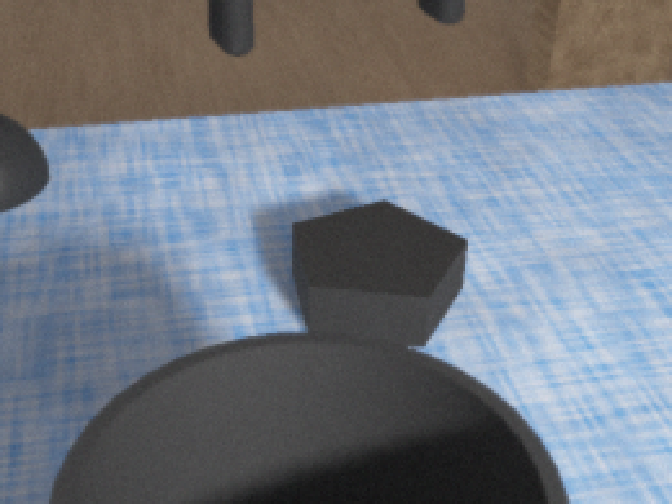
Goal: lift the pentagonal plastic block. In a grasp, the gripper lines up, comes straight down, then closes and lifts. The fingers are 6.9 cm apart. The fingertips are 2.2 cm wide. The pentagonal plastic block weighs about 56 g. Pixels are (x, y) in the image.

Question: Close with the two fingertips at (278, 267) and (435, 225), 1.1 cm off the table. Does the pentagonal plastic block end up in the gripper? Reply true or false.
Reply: true
